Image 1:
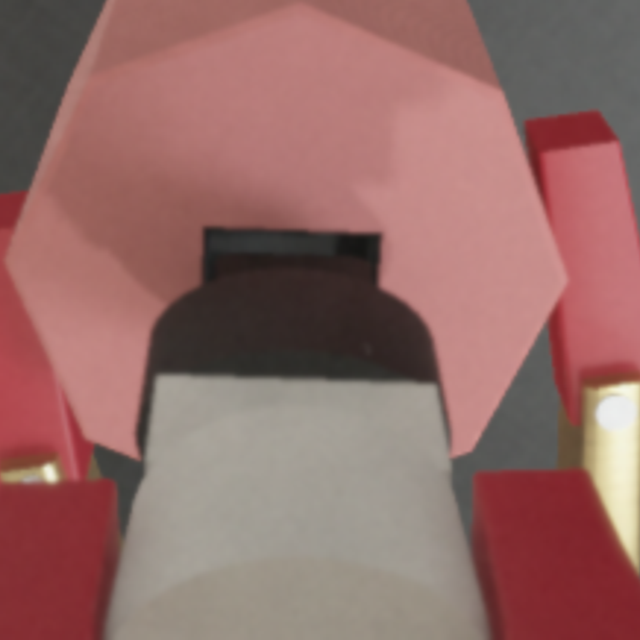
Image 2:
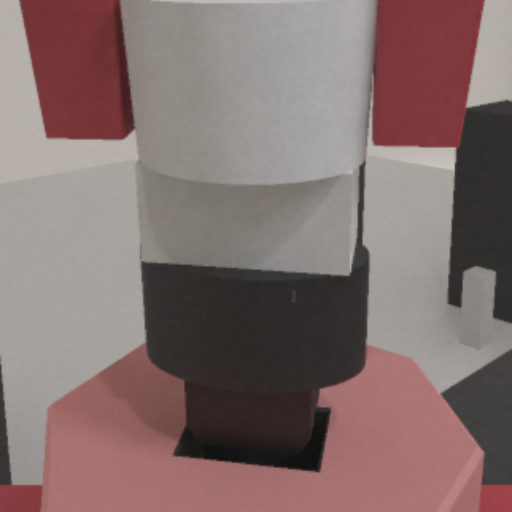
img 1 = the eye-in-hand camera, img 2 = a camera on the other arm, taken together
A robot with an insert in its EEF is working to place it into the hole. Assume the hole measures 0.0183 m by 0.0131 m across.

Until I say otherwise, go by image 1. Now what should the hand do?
It's lined up and straight, so slide it straight in.
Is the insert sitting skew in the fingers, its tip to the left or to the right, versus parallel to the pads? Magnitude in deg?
0 degrees
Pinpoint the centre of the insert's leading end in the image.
(290, 289)
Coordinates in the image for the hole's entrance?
(290, 288)
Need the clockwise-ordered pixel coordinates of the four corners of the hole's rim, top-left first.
(206, 230), (378, 236), (371, 344), (203, 339)
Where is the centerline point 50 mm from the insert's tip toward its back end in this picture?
(297, 623)
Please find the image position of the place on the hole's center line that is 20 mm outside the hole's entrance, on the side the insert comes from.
(292, 393)
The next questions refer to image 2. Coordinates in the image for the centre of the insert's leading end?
(255, 430)
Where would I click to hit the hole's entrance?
(255, 430)
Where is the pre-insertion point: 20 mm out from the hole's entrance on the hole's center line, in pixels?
(253, 298)
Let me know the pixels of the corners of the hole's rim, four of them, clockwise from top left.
(201, 397), (327, 409), (316, 469), (176, 453)
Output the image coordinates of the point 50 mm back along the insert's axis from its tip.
(249, 63)
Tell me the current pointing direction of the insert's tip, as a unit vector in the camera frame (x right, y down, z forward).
[0.01, 0.94, 0.33]
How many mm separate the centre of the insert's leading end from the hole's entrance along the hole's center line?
0 mm
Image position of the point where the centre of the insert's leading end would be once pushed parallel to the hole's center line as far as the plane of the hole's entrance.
(255, 431)
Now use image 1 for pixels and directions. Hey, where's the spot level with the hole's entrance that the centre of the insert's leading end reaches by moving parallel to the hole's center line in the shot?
(290, 288)
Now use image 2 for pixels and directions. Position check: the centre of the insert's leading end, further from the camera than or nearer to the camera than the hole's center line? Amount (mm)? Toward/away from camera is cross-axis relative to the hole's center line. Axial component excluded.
0 mm
